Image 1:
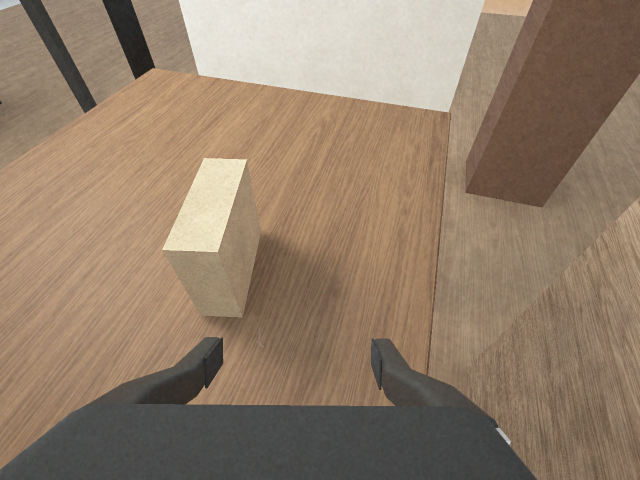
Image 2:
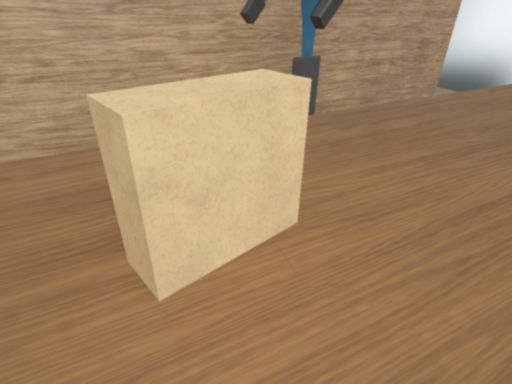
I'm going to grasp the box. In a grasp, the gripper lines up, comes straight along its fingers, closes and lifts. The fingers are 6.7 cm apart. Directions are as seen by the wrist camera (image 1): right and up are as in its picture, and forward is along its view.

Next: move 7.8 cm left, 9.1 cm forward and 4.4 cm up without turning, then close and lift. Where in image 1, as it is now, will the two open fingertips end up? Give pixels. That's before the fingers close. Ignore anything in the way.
(152, 247) and (244, 248)

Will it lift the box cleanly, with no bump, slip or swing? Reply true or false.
true

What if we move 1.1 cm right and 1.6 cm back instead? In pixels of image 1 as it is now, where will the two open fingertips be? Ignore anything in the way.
(239, 363) and (405, 365)

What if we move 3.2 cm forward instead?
(240, 330) and (362, 331)

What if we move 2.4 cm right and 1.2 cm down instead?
(276, 377) and (424, 379)

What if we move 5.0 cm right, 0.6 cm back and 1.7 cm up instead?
(334, 315) and (489, 316)

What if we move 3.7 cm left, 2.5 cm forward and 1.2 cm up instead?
(168, 310) and (294, 311)

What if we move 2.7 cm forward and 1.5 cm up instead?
(237, 306) and (363, 307)

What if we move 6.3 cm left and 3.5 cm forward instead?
(130, 329) and (249, 330)

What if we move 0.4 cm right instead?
(231, 350) and (379, 351)
